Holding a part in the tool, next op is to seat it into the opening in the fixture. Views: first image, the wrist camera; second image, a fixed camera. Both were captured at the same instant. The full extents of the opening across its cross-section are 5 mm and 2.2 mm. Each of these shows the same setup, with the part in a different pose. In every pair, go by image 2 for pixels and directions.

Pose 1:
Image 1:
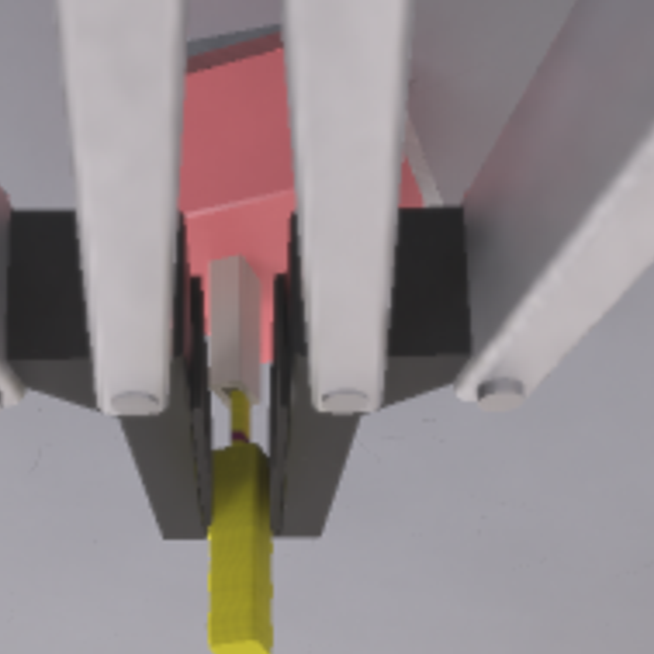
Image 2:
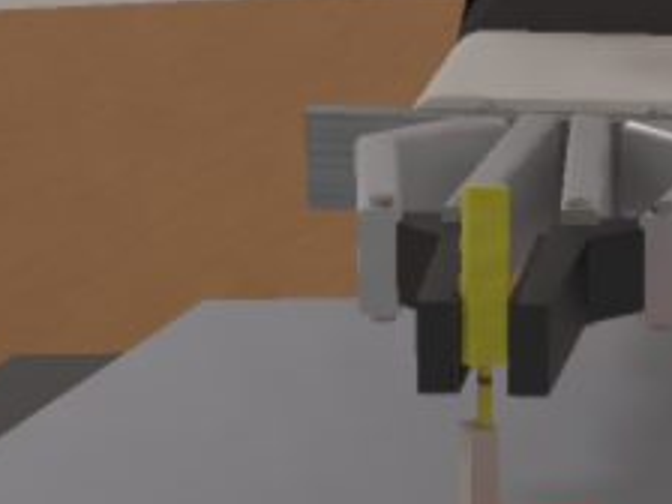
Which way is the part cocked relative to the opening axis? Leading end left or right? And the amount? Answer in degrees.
Left, 1°
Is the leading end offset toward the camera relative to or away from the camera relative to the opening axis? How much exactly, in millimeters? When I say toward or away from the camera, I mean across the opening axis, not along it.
Toward, 0.6 mm
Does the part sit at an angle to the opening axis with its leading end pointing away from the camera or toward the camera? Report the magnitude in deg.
Toward, 8°
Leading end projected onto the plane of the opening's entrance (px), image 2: (484,426)
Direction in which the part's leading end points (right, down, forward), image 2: [-0.01, 1.00, 0.02]

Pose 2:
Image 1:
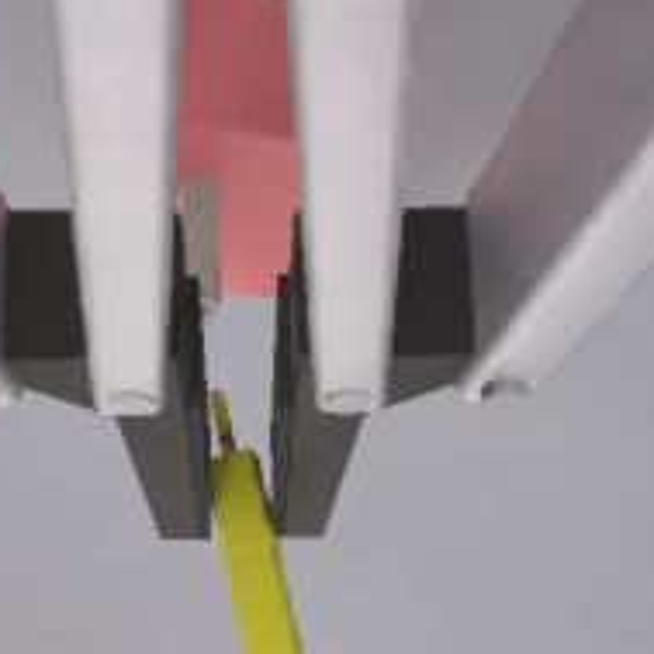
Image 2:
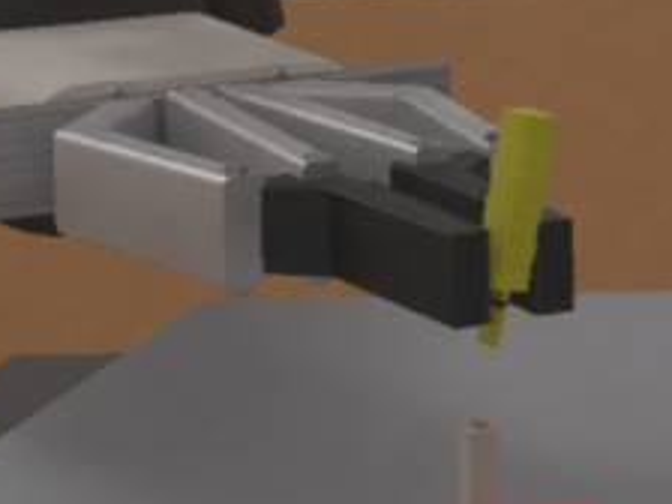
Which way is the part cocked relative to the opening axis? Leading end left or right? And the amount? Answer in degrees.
Left, 11°
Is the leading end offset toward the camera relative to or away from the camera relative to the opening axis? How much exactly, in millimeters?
Away, 1.8 mm
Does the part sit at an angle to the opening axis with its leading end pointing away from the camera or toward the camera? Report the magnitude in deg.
Toward, 3°
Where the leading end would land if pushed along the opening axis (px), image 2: (490,422)
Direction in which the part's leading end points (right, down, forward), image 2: [-0.18, 0.98, 0.09]
